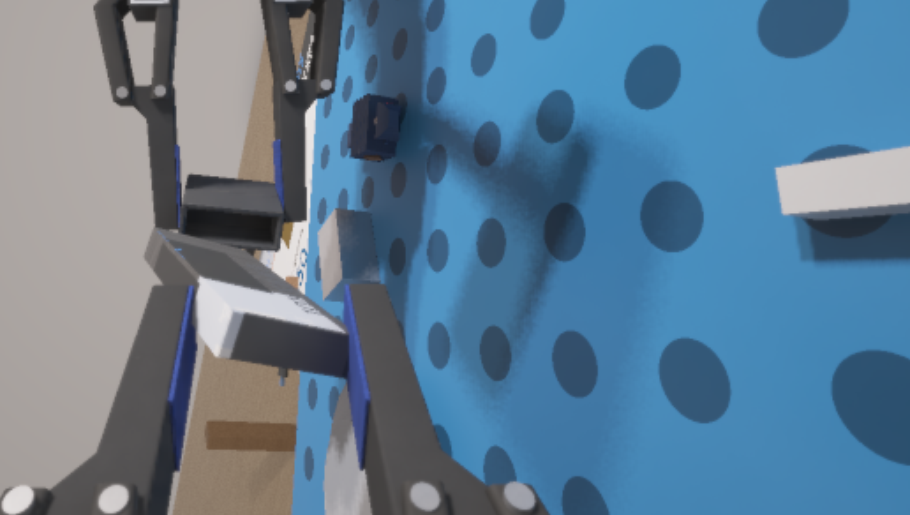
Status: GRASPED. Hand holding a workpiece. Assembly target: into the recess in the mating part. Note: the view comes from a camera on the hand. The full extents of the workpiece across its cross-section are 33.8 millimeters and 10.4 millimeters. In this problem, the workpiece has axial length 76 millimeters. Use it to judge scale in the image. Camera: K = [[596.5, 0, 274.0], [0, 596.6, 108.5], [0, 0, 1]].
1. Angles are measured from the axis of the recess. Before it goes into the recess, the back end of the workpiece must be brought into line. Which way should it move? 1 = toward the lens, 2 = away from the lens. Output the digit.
2
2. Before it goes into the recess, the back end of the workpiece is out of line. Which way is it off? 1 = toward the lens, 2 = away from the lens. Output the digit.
1
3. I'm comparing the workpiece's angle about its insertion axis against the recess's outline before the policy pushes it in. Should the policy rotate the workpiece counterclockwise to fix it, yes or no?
Yes.
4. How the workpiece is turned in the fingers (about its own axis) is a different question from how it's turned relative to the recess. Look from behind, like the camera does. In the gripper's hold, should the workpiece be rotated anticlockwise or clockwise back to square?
It should be rotated anticlockwise by 20.0 degrees.
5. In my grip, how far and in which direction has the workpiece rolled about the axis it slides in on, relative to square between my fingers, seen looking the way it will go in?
20.0° clockwise
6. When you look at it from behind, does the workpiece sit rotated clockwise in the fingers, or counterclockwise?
clockwise
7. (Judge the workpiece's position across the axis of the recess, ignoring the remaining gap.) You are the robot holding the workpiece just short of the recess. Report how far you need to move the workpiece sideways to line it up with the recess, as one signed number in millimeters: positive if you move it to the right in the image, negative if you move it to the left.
+12.6 mm
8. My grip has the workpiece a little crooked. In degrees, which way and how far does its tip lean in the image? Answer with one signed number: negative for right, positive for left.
18.6°
